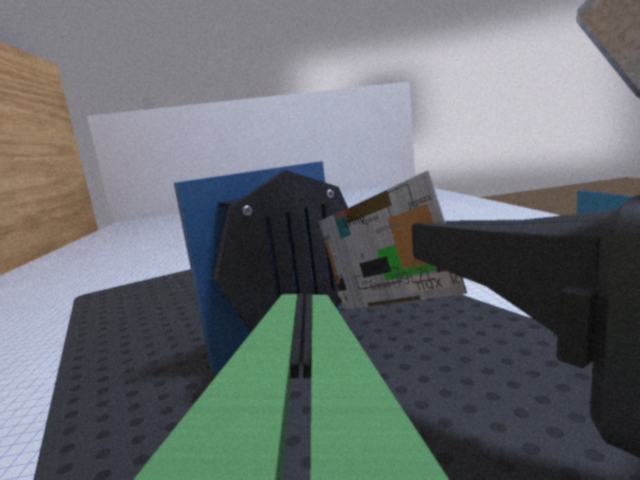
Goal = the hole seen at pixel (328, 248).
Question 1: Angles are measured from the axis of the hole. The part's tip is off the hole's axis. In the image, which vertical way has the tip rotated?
Down
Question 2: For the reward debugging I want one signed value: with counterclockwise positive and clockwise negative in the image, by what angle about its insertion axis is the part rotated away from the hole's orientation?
-2°
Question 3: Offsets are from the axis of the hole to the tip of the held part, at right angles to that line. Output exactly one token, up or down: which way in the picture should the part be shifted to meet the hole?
up
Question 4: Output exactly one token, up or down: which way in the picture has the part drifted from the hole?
down
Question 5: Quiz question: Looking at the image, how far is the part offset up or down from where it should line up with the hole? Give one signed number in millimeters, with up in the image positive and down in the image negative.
-9.0 mm
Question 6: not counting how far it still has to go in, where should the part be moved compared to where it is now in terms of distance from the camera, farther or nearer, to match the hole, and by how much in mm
farther, 3.2 mm
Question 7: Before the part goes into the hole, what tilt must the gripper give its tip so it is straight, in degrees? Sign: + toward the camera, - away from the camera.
+7°
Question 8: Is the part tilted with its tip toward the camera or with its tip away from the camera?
It's tilted 7° with its tip away from the camera.
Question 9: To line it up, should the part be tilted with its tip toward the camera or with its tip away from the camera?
Tilt it 7° with its tip toward the camera.
